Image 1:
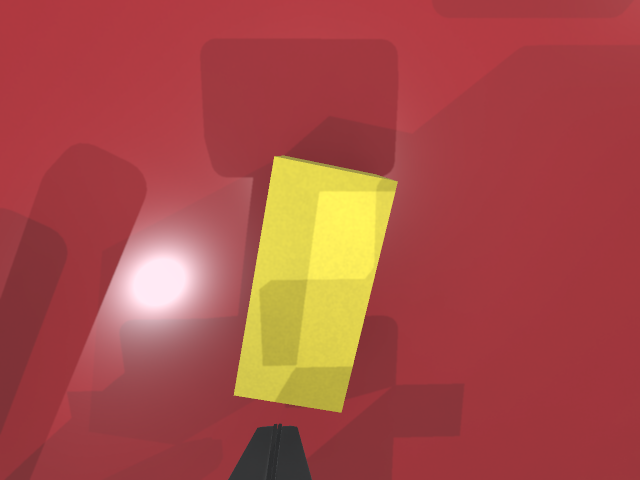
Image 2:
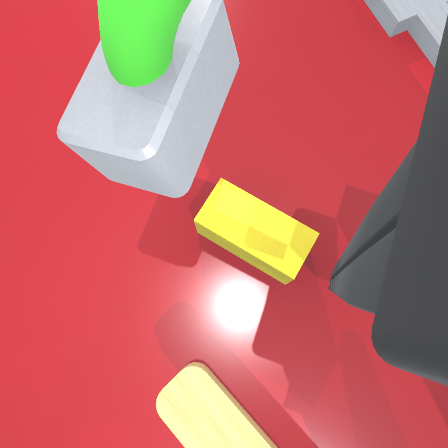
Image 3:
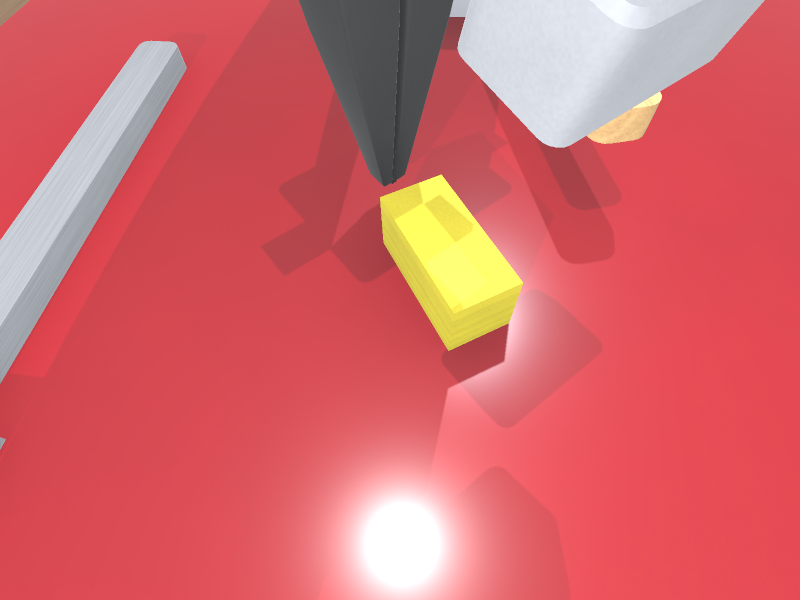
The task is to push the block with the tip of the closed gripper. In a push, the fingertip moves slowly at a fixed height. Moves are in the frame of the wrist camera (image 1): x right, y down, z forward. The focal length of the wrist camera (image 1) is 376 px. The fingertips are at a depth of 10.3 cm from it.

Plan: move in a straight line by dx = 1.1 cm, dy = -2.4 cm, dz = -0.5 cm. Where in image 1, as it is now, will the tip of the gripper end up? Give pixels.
(319, 353)

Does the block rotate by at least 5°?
Yes.
